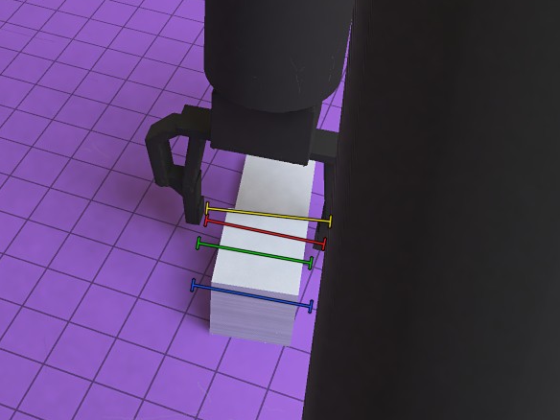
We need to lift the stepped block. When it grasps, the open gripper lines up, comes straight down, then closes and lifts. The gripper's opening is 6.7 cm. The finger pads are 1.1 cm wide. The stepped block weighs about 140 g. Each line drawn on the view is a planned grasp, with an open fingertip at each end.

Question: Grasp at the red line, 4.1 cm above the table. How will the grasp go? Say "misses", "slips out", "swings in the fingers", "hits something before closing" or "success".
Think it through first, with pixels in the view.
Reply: Open fingertips: [206, 220] and [324, 244]
Way in: clear.
The fingers overlap it by 0.6 cm from their tips.
Width at the pads: 4.5 cm
Once gripped, the pads press on it head-on.
Weight: about 140 g
Center of mass: [262, 256], 0.1 cm horizontally from the middle of where it's gripped
The pads can hold that.
Answer: success
